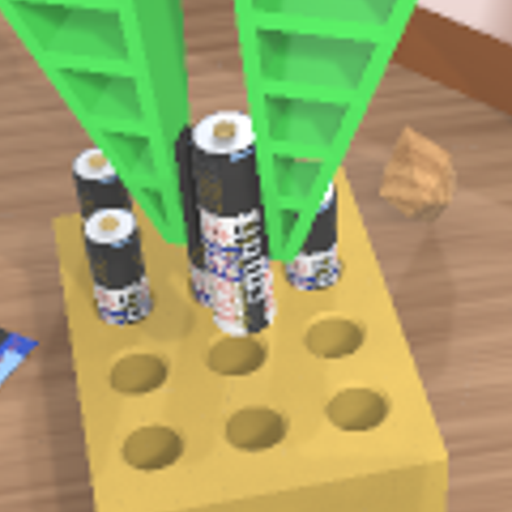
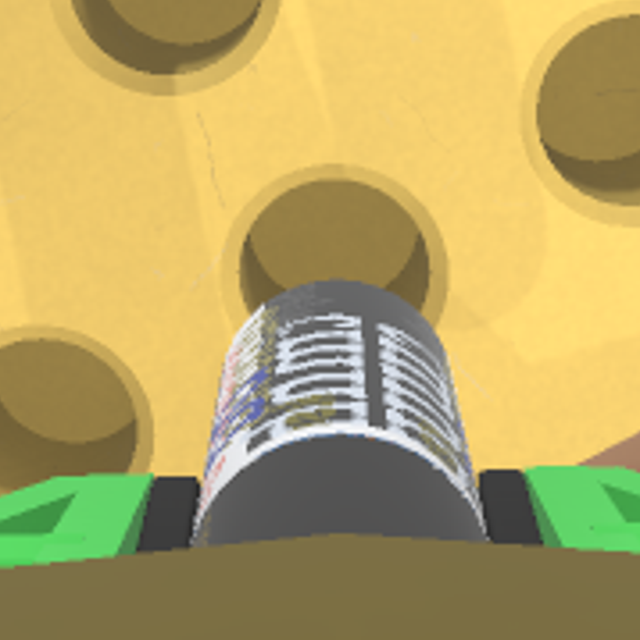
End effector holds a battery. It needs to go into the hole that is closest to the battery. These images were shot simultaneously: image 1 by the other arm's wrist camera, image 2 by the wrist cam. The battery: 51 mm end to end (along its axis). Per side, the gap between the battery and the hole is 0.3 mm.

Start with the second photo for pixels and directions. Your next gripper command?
Move the battery 0.0008 m toward the bottom of the picture. Then slide it straight in.
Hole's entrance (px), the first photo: (254, 424)
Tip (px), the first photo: (244, 314)
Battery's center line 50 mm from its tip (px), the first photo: (225, 132)
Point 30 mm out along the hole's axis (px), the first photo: (245, 339)
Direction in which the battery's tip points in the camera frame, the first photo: [0.06, 0.60, 0.80]
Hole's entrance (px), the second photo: (334, 276)
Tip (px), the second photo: (336, 391)
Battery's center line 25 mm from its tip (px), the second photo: (339, 519)
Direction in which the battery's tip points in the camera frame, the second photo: [-0.01, -0.20, 0.98]
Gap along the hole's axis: 0.0371 m
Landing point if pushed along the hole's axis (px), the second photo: (334, 266)
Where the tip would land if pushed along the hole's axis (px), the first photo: (255, 422)
